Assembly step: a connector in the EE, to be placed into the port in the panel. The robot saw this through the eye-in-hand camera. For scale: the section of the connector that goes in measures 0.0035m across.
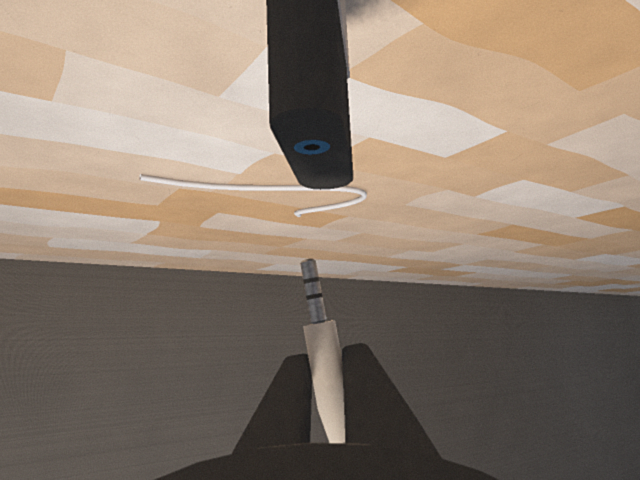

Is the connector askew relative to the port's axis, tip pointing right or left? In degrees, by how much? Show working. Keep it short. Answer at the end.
Tip at (307, 259)
30 mm back along its center line: (332, 398)
If it were straight, that would be at (313, 402)
The difference has a component of 19.7 px right
At about 4.8 px/mm, that's 19.7 / 4.8 = 4.1 mm
Its tail end leans asin(4.1 / 30) = 8° that way, so its tip points left
Answer: left, 8 deg
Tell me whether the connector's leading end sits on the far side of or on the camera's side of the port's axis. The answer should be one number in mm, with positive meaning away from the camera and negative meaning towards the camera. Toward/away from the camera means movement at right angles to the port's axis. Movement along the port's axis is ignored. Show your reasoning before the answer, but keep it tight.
Tip at (307, 259), port at (311, 147)
Gap along the axis ≈ 25.6 mm
Pushed straight in, it lands at (303, 149)
Its miss has a component of 2.4 px away from the camera
Scale that way ≈ 1.71 px/mm
Offset = 2.4 / 1.71 = 1.4 mm
Answer: +1.4
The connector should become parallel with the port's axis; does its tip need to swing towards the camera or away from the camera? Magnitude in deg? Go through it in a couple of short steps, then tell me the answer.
If it were straight, the connector would be seen about 80° from end-on
It's seen about 84° from end-on
Its tail end leans 84 - 80 = 4° away from the camera, so its tip points towards the camera
Answer: away, 4 deg
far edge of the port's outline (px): (312, 150)
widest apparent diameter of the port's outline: 17 px
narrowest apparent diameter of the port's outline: 7 px
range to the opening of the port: 11.9 cm
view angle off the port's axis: 67 deg
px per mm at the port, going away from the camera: 1.7
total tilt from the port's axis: 9 deg
